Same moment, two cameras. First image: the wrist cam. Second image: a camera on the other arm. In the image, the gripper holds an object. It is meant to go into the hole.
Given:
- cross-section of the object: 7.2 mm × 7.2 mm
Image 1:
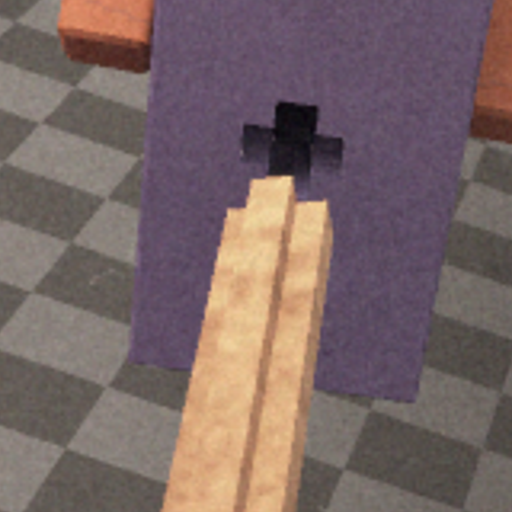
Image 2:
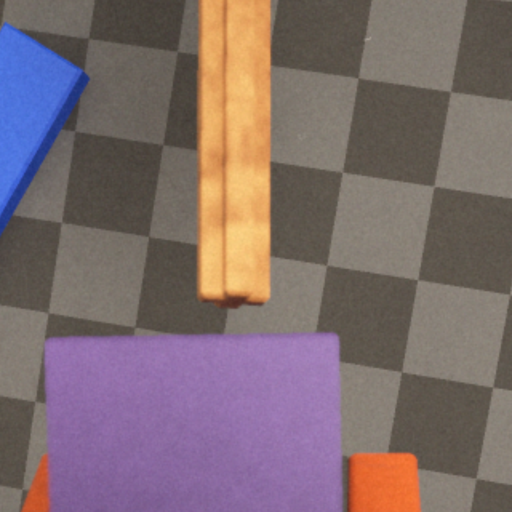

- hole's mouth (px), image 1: (291, 150)
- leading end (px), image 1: (281, 220)
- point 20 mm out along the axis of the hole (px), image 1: (274, 288)
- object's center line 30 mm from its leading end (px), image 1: (236, 469)
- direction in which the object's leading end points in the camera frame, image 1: [0.05, -0.68, 0.73]
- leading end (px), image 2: (233, 302)
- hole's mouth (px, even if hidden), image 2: (232, 370)
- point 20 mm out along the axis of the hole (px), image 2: (227, 176)
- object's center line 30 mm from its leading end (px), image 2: (234, 19)
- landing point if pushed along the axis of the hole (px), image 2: (235, 372)
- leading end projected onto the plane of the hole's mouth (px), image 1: (287, 172)
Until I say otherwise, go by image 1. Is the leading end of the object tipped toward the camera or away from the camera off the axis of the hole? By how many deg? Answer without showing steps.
toward, 2 degrees
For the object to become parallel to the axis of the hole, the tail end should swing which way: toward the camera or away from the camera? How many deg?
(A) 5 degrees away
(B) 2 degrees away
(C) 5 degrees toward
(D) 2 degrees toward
D
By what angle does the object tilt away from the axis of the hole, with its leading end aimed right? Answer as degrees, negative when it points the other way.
1
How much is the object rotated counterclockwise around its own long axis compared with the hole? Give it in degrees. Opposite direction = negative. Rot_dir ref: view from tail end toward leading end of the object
16
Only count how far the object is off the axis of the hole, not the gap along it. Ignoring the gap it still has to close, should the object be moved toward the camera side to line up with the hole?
Yes
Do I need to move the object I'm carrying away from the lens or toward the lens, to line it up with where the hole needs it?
I need to move it toward the lens.
